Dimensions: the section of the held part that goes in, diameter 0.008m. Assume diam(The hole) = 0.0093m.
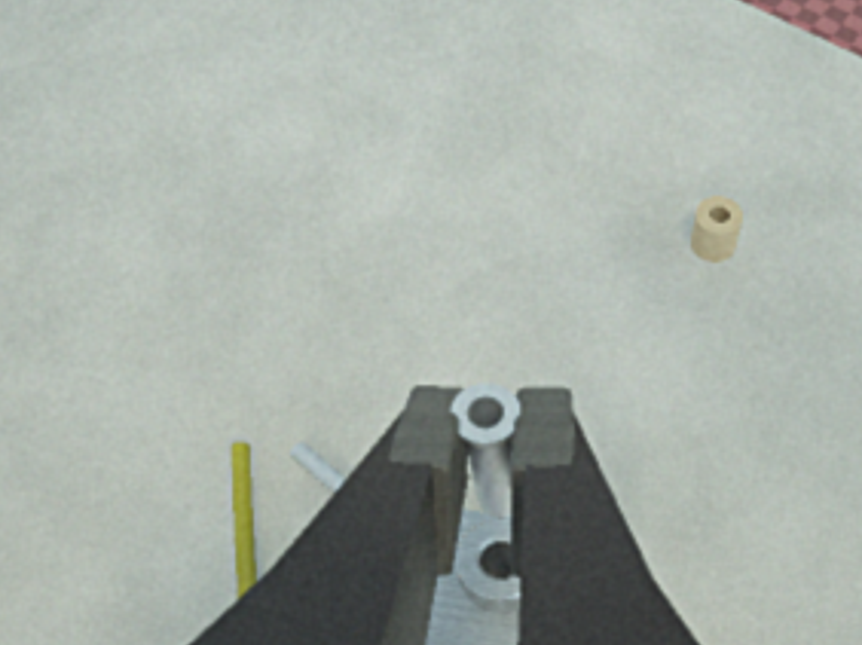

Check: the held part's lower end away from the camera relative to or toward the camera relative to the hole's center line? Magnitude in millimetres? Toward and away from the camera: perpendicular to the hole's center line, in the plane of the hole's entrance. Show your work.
Tip at (498, 497), hole at (500, 558)
Gap along the axis ≈ 44.9 mm
Pushed straight in, it lands at (506, 567)
Its miss has a component of 10.0 px toward the camera
Scale that way ≈ 4.06 px/mm
Offset = 10.0 / 4.06 = 2.5 mm
Answer: 2.5 mm toward

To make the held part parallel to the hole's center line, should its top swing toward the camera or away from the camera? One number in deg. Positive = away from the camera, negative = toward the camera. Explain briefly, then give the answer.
If it were straight, the held part would be seen about 22° from end-on
It's seen about 24° from end-on
Its top leans 24 - 22 = 2° away from the camera, so its tip points toward the camera
Answer: -2

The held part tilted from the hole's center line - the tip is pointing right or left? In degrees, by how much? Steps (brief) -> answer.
Tip at (498, 497)
30 mm back along its center line: (487, 424)
If it were straight, that would be at (491, 429)
The difference has a component of 3.3 px left
At about 6.34 px/mm, that's 3.3 / 6.34 = 0.5 mm
Its top leans asin(0.5 / 30) = 1° that way, so its tip points right
Answer: 1 degree right

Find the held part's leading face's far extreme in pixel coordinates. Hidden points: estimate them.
(496, 478)

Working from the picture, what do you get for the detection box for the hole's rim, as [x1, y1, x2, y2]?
[479, 539, 520, 577]

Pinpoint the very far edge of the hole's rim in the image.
(498, 539)

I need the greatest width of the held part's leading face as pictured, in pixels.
43

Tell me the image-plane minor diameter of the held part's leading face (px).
38

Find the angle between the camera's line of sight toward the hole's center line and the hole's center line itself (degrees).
18
